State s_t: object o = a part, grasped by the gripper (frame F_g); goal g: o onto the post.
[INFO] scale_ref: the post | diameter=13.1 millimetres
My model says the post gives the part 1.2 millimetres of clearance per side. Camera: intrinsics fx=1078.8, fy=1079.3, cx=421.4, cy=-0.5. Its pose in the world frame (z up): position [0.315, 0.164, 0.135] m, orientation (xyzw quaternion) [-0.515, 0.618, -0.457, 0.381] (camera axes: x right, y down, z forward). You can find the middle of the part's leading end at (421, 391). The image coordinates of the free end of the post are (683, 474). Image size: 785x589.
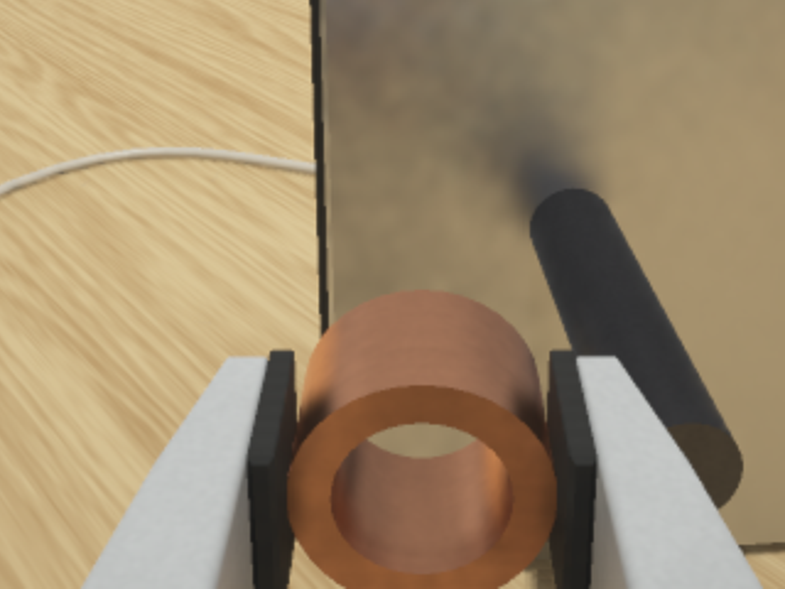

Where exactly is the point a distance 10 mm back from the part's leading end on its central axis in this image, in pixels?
(421, 463)

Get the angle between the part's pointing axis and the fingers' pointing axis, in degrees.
0

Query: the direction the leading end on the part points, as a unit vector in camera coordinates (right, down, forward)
[0.00, -0.29, 0.96]

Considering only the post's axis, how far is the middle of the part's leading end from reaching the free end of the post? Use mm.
3.2 mm

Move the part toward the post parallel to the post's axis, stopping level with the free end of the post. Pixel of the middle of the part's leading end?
(419, 371)

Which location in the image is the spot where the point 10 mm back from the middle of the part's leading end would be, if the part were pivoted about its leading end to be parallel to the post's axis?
(432, 463)

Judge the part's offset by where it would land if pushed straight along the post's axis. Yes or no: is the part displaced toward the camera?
Yes

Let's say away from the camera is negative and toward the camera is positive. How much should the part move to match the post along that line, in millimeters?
-22.4 mm

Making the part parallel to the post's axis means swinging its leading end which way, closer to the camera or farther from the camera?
Closer

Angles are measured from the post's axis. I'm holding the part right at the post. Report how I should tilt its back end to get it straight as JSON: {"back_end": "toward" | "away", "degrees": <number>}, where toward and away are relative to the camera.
{"back_end": "away", "degrees": 2}

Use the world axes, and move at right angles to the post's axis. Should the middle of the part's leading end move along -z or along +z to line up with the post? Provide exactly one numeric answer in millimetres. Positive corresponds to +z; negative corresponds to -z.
-14.8

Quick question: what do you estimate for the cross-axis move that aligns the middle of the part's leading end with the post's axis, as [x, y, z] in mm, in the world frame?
[-2.5, -28.3, -14.8]

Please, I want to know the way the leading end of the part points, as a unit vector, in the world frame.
[0.98, -0.18, 0.00]

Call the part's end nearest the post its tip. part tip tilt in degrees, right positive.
5

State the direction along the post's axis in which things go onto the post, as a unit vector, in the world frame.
[1.00, -0.09, 0.00]
